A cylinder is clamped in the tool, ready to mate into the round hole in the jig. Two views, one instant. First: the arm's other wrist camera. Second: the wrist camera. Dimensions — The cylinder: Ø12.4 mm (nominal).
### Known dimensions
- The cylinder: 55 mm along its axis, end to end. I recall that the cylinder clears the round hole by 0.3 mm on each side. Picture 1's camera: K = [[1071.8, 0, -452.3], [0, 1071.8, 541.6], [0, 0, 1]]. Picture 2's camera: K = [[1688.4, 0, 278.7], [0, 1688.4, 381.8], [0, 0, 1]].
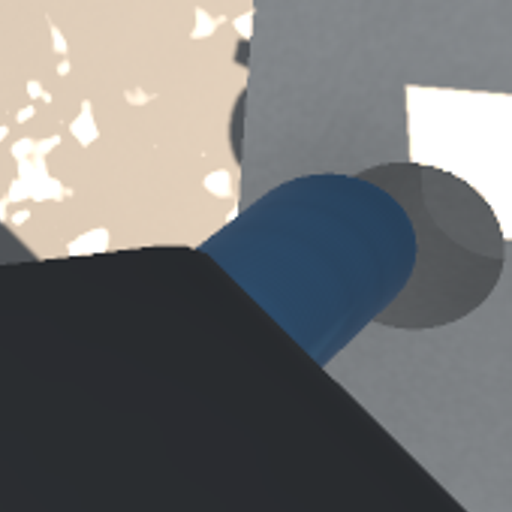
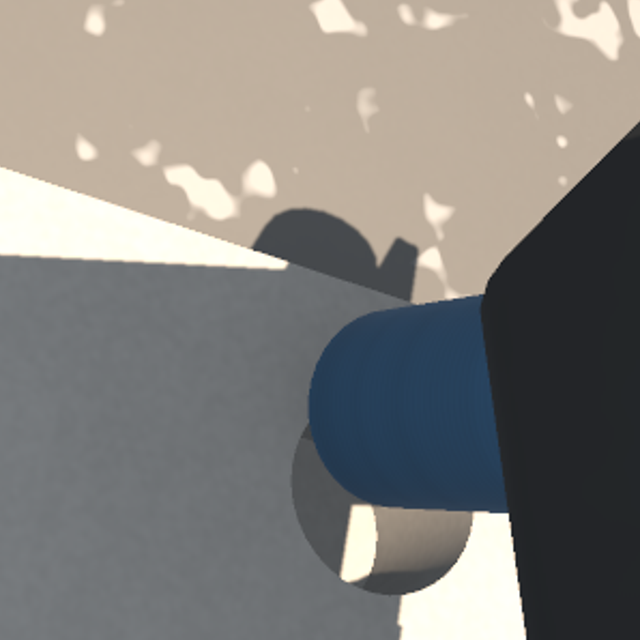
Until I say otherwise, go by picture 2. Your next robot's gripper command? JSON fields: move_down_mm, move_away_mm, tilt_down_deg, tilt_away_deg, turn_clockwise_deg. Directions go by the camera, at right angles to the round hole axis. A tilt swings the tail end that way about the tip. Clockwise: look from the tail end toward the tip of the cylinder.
{"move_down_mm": 4.4, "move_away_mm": -2.3, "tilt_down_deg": -11, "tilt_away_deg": 5, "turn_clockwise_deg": 0}
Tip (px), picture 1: [320, 252]
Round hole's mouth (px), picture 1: [402, 248]
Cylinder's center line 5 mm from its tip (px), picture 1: [290, 278]
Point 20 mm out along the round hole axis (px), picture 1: [210, 364]
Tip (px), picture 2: [396, 408]
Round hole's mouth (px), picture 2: [385, 491]
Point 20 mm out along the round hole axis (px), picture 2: [573, 414]
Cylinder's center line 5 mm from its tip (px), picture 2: [438, 406]
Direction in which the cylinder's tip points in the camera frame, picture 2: [-0.44, 0.04, 0.90]
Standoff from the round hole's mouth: 0.0015 m
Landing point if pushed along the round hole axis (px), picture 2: [384, 413]
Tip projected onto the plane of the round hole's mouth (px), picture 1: [333, 244]
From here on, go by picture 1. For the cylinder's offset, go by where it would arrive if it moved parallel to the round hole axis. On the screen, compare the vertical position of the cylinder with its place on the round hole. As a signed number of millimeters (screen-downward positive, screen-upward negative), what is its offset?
-2.9 mm
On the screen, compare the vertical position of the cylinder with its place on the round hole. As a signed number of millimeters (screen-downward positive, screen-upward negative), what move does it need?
+2.9 mm
